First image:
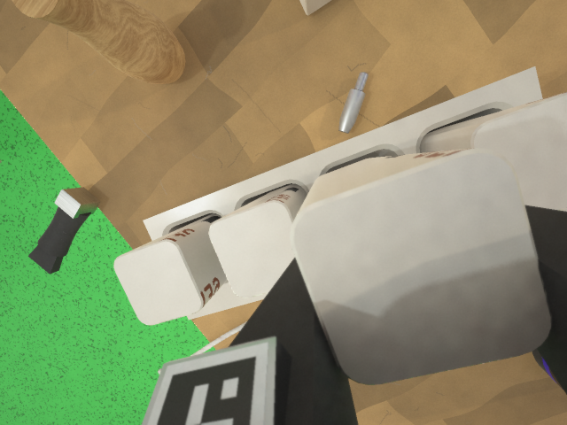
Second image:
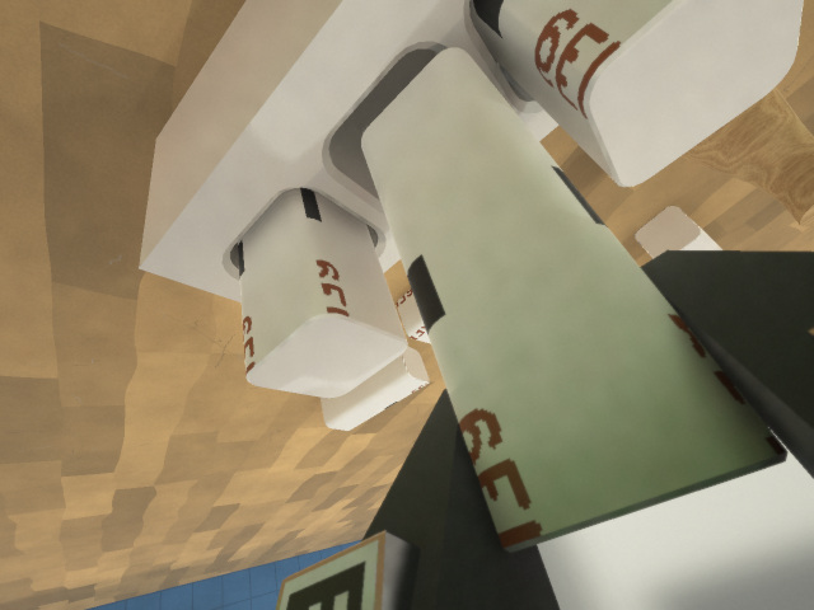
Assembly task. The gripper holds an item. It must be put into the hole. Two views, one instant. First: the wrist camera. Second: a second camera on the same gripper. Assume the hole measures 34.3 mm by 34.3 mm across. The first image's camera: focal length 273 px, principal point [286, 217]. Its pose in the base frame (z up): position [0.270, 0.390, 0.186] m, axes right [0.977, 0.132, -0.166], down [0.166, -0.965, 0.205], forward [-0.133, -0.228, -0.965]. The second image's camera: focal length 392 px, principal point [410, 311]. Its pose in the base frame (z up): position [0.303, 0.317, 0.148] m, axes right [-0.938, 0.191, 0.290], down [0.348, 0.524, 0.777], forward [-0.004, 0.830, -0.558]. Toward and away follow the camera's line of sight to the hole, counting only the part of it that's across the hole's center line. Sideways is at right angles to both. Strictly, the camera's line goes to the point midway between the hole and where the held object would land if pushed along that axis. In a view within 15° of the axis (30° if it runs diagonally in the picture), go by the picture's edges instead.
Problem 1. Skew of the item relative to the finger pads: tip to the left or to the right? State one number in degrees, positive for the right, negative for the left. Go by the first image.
-2
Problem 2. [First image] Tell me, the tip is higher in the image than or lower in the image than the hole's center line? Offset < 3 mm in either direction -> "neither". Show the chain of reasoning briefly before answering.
Tip at [354, 200], hole at [368, 196]
Gap along the axis ≈ 1.9 mm
Pushed straight in, it lands at [354, 199]
Its miss has a component of 3.9 px toward the bottom of the picture
Scale that way ≈ 2.27 px/mm
Offset = 3.9 / 2.27 = 1.7 mm
Answer: neither
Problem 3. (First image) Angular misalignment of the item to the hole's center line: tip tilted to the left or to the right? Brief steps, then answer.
Tip at [354, 200]
50 mm back along its center line: [374, 226]
If it were straight, that would be at [369, 228]
The difference has a component of 5.7 px to the right
At about 4.04 px/mm, that's 5.7 / 4.04 = 1.4 mm
Its back end leans asin(1.4 / 50) = 2° that way, so its tip points to the left
Answer: Left
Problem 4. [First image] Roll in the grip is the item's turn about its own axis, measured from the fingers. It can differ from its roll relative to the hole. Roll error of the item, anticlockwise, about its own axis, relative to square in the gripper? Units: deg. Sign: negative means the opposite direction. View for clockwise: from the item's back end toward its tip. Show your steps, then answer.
Across its tip, its midline runs from [322, 211] to [387, 188]
Square in the fingers, that would run from [322, 211] to [387, 188]
So it's rolled about 0°
Answer: 0
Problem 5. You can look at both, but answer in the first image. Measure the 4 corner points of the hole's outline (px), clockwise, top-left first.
[317, 172], [396, 143], [420, 219], [343, 243]
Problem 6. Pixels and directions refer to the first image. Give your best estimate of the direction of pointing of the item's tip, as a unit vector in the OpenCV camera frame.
[0.14, -0.20, 0.97]
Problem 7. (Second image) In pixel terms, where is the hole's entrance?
[416, 149]
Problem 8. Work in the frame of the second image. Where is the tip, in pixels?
[439, 136]
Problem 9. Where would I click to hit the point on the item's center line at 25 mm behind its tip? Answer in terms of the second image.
[476, 203]
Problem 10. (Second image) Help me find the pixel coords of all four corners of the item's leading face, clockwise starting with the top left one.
[454, 38], [516, 130], [428, 204], [354, 142]
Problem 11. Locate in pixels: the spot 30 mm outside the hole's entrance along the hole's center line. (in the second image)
[460, 228]
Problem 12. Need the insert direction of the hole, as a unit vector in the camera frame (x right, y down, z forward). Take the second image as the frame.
[-0.29, -0.78, 0.56]
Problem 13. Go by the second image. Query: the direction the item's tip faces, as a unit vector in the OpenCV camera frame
[-0.27, -0.79, 0.55]
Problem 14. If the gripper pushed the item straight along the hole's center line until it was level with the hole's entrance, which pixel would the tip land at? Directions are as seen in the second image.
[436, 131]
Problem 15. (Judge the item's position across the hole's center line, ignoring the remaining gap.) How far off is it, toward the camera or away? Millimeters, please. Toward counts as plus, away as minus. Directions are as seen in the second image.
+0.6 mm
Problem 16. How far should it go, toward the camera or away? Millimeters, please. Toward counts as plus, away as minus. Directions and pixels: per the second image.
-0.6 mm
